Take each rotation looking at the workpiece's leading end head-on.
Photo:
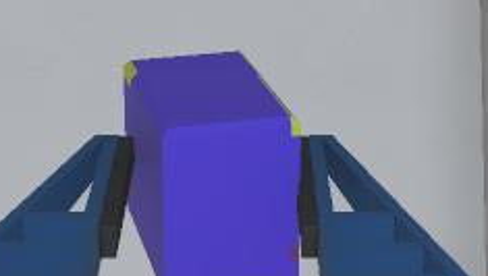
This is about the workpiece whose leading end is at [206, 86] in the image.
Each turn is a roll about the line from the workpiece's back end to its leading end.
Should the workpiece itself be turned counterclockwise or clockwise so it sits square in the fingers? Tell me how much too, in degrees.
Clockwise, 14.7°
